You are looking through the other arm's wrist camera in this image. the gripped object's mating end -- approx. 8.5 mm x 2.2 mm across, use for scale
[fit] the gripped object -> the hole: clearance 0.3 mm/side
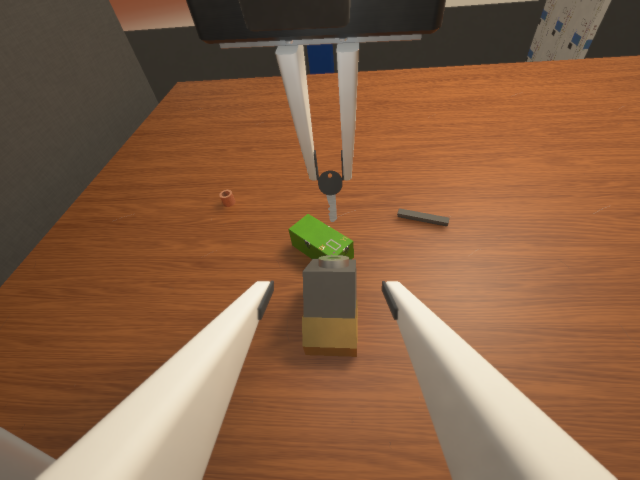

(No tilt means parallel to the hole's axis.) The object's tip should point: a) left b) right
a
